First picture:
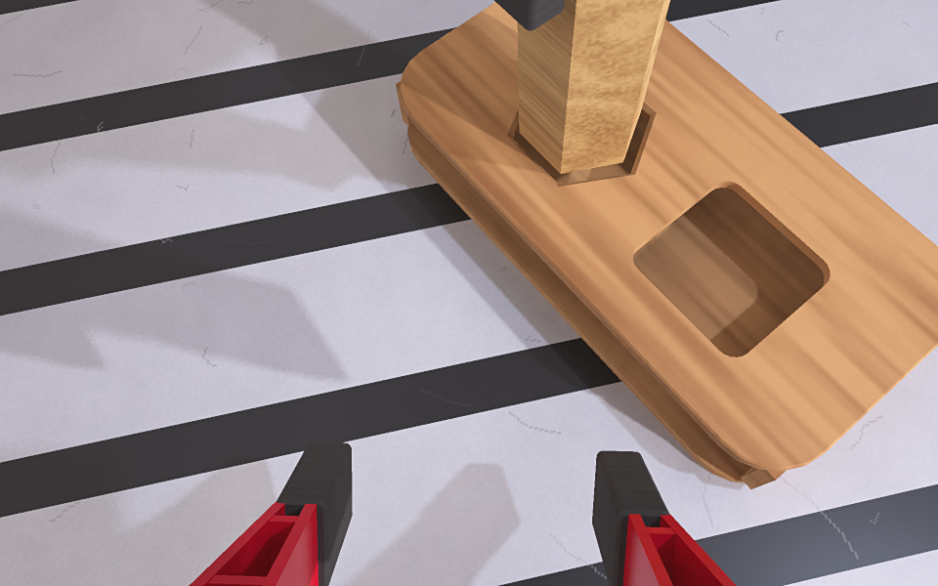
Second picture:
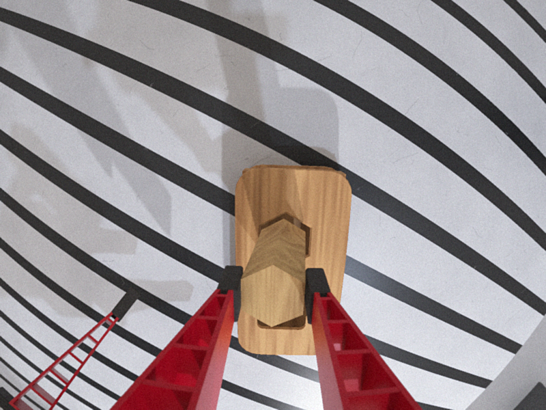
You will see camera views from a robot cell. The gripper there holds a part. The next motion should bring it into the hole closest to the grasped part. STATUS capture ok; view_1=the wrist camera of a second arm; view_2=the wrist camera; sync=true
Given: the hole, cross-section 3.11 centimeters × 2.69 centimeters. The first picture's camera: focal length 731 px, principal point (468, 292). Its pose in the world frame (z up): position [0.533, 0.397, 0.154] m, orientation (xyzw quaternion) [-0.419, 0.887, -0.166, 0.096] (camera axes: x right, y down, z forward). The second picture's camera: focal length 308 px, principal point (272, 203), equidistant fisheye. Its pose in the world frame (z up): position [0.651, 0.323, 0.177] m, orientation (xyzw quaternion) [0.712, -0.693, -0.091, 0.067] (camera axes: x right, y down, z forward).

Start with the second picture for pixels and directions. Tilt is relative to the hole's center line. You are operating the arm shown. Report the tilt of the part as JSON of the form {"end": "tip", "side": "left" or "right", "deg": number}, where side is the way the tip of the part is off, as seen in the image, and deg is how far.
{"end": "tip", "side": "right", "deg": 4}
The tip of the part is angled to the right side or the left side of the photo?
It is angled to the right side.
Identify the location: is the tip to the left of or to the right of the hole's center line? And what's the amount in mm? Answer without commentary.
left, 1.0 mm
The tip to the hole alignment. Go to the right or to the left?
right
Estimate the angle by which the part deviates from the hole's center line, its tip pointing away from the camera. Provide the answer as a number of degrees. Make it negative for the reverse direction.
-1
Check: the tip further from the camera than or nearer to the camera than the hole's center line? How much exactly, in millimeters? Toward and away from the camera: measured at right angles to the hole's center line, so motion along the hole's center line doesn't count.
further, 0.1 mm
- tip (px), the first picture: (580, 121)
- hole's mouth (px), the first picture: (581, 124)
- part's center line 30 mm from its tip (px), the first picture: (591, 28)
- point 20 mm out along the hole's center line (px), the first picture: (593, 63)
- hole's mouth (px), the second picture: (284, 241)
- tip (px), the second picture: (283, 242)
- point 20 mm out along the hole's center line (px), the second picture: (284, 255)
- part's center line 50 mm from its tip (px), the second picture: (274, 287)
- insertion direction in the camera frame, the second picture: [0.04, -0.22, 0.97]
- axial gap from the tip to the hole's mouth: 2.0 mm
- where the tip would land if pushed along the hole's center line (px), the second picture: (283, 241)
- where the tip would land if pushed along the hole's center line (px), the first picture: (579, 127)
